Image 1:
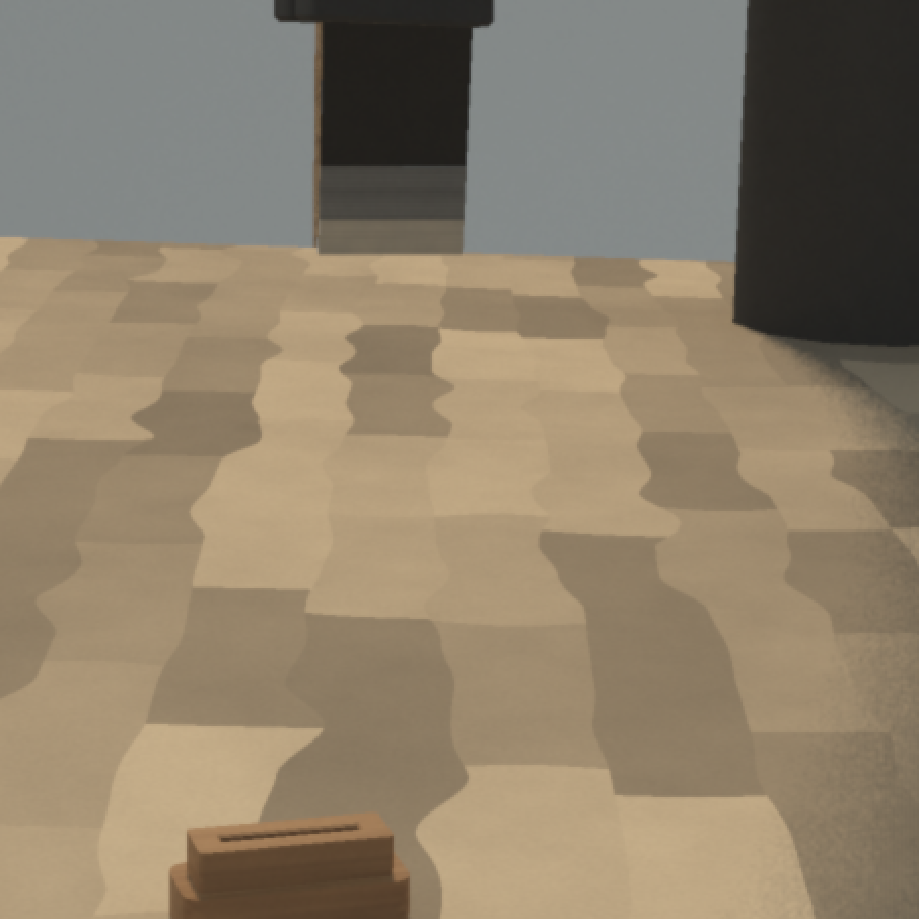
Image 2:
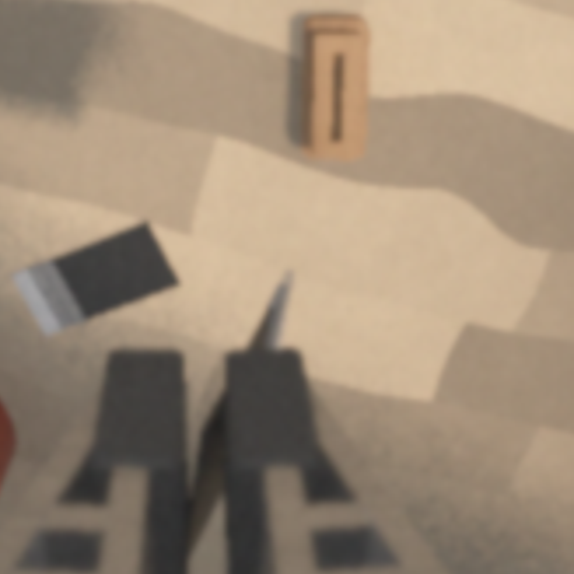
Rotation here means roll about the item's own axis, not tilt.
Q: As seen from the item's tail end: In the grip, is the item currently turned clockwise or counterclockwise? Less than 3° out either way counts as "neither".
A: Clockwise

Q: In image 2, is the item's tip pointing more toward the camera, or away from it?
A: Away

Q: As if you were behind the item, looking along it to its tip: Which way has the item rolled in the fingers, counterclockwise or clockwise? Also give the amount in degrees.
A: 8° clockwise

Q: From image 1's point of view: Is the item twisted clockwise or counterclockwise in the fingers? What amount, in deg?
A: 8° clockwise
